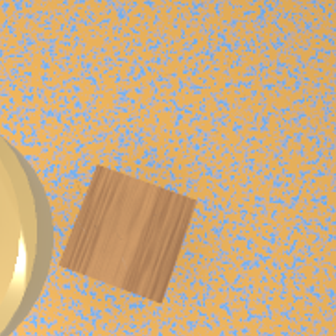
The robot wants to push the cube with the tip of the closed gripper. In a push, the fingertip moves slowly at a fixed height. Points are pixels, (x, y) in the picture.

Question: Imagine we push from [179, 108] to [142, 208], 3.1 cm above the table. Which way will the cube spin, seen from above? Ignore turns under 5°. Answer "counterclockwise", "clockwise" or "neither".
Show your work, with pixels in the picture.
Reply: In the picture, it goes mostly down.
The center of mass is at [129, 234].
The push's line passes through the center of mass.
Pushing down, through the center of mass, slides it with almost no turn.
Answer: neither
